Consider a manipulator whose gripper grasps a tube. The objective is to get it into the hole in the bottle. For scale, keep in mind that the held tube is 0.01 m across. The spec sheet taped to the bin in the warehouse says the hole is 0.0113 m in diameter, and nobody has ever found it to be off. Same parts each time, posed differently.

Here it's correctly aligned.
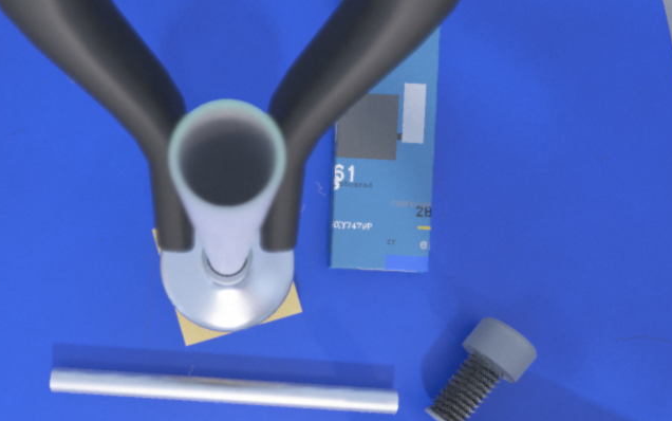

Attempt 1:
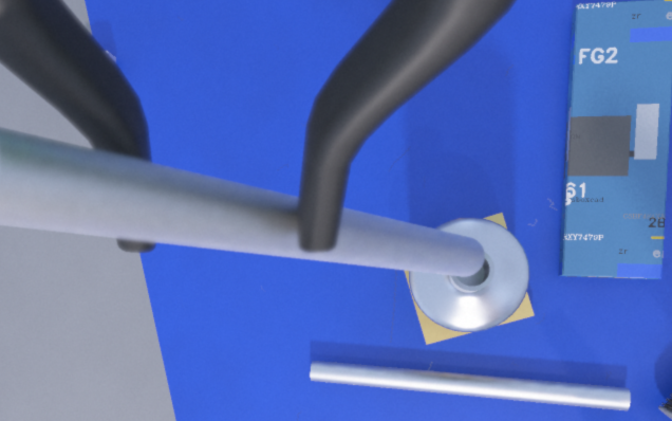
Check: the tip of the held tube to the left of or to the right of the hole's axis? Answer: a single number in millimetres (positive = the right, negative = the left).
-5
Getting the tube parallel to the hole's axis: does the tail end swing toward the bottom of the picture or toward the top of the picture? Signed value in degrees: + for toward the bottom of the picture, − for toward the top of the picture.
0

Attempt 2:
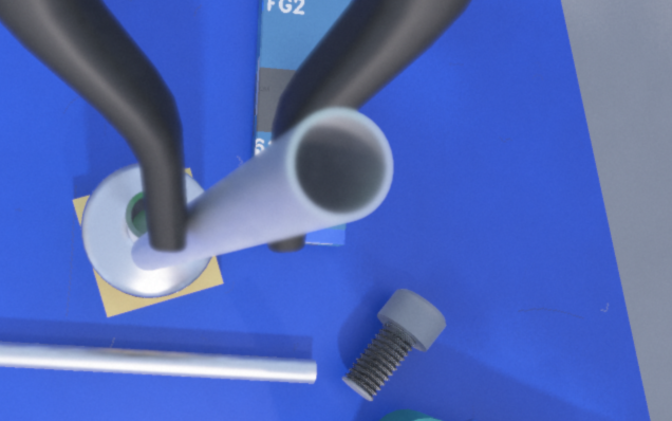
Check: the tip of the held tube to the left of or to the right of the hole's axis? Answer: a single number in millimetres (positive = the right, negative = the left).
-1
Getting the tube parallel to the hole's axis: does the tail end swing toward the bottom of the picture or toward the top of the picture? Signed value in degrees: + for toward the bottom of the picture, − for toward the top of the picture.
0

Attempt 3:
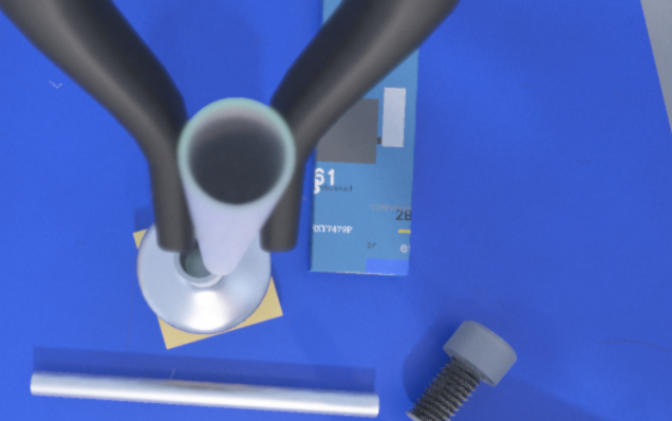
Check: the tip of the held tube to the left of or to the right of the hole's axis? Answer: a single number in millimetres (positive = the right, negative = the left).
+6
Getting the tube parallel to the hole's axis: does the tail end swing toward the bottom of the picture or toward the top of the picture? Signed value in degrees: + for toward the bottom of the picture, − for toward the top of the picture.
0
